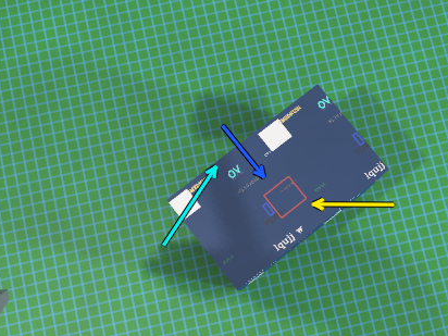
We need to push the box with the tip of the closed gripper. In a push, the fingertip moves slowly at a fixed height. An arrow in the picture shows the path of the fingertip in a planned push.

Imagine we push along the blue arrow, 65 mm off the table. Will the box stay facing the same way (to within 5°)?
Yes.
